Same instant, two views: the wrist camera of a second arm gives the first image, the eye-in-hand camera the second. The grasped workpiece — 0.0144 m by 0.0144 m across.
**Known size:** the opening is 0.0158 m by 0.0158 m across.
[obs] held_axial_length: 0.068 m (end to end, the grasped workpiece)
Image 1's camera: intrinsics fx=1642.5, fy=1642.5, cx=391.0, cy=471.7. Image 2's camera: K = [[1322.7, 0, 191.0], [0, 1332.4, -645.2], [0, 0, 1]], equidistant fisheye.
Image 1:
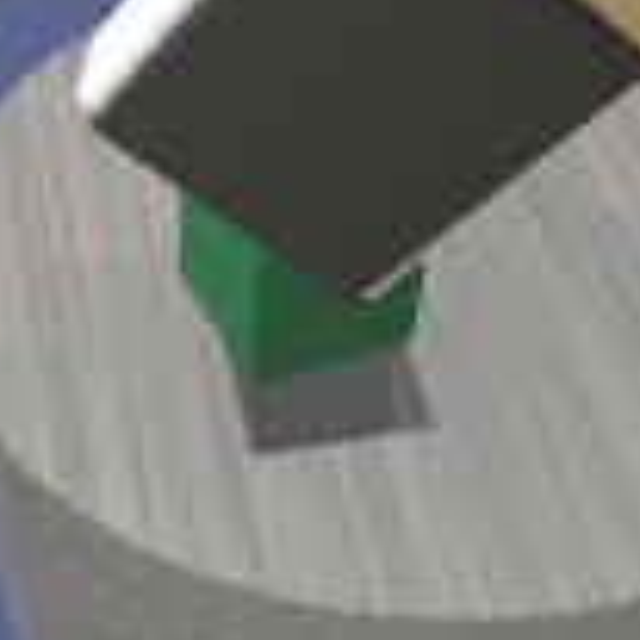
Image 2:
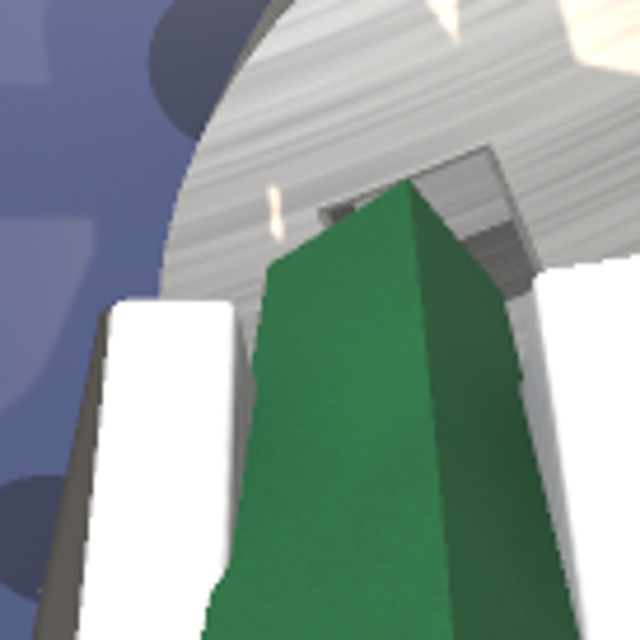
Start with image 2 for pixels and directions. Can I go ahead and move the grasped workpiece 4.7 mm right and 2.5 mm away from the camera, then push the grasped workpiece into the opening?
Not yet. Swing the grasped workpiece's tail end 5° toward the camera, pivoting on its tip. Turn it 14° clockwise, as seen from its tail end. Then make that move, and slide it straight in.
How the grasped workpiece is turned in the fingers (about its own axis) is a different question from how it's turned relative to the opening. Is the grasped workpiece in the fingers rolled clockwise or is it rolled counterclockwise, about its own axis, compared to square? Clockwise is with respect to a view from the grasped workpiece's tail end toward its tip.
Counterclockwise
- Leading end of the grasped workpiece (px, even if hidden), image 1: (293, 312)
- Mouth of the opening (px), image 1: (327, 371)
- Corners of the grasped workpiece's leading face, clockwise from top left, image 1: (189, 280), (329, 244), (399, 344), (254, 386)
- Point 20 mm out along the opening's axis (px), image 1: (325, 193)
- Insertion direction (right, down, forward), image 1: [-0.02, 0.67, 0.74]
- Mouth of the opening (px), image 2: (436, 254)
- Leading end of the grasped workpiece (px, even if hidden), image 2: (385, 277)
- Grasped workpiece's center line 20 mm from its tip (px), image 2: (390, 386)
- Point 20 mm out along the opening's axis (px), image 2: (450, 330)
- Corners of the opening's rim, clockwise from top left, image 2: (327, 214), (485, 153), (542, 290), (386, 350)
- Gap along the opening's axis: 11.3 mm
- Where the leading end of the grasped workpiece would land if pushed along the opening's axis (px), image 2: (383, 238)
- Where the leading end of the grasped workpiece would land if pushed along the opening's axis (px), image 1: (296, 408)
